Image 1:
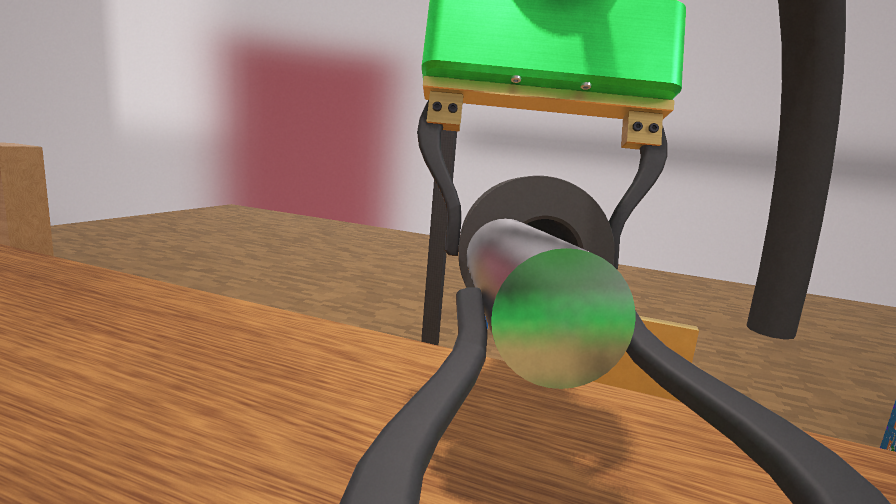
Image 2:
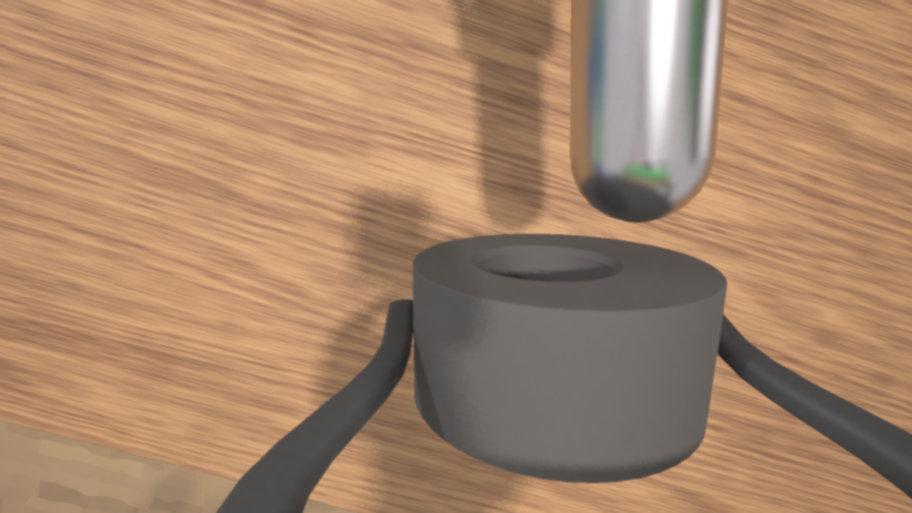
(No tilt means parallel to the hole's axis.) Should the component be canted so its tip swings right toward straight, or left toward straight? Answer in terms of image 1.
Right
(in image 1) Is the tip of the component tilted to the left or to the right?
The tip is tilted to the left.
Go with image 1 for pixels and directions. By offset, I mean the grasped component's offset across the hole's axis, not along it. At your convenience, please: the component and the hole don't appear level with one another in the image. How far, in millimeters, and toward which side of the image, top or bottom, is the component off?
Toward the top, 2.7 mm
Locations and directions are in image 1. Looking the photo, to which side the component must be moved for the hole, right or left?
Right
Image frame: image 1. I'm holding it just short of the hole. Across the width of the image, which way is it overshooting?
To the left.
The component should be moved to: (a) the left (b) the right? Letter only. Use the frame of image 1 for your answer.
b
